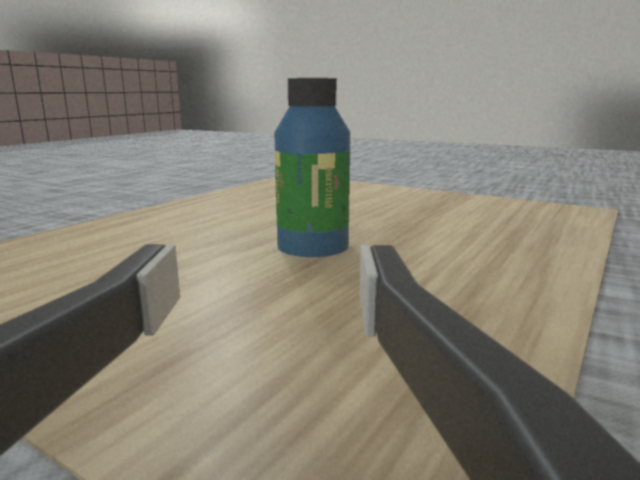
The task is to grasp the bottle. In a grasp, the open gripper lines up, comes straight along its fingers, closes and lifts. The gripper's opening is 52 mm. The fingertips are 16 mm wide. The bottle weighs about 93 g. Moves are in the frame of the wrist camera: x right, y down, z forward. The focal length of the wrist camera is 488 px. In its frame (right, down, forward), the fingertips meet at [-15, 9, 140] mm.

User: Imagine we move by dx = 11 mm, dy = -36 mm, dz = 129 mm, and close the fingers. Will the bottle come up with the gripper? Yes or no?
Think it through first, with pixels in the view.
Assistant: Open fingertips: [265, 191] and [360, 191]
Their height above the table: 40 mm
Way in: clear.
Between the pads: nothing. They close 3 mm short of it.
Answer: No

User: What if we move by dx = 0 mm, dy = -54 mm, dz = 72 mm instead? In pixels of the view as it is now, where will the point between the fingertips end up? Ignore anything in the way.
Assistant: [286, 135]

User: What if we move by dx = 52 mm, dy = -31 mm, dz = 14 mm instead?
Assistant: [438, 170]
